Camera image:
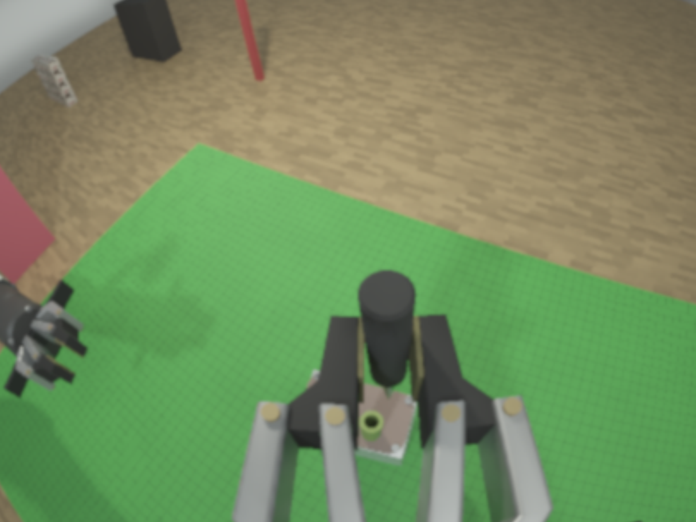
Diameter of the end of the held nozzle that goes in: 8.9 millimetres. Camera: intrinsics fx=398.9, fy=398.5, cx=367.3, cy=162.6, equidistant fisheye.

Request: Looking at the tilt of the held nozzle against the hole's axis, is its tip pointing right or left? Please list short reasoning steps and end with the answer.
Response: Tip at (388, 397)
50 mm back along its center line: (388, 366)
If it were straight, that would be at (395, 366)
The difference has a component of 7.3 px left
At about 2.93 px/mm, that's 7.3 / 2.93 = 2.5 mm
Its tail end leans asin(2.5 / 50) = 3° that way, so its tip points right
Answer: Right
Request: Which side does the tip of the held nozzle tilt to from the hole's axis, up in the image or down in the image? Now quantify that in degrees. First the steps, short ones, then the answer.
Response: Tip at (388, 397)
50 mm back along its center line: (388, 366)
If it were straight, that would be at (395, 366)
The difference has a component of 0.0 px down in the image
At about 2.68 px/mm, that's 0.0 / 2.68 = 0.0 mm
Its tail end leans asin(0.0 / 50) = 0° that way
Answer: 0 degrees
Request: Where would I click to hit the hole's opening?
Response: (371, 421)
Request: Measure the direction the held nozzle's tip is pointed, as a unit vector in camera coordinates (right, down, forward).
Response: [0.05, 0.72, 0.69]
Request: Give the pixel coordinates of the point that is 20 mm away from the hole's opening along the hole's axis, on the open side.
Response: (371, 416)
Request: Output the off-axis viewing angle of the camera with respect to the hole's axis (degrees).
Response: 9 degrees
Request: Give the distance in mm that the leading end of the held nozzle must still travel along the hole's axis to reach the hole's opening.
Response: Can't tell exactly when looking along the axis: about 61 to 88 mm. A side view would help.
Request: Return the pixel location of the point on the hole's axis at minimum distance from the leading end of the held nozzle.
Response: (372, 398)
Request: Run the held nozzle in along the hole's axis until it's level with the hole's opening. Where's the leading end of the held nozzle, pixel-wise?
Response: (383, 421)
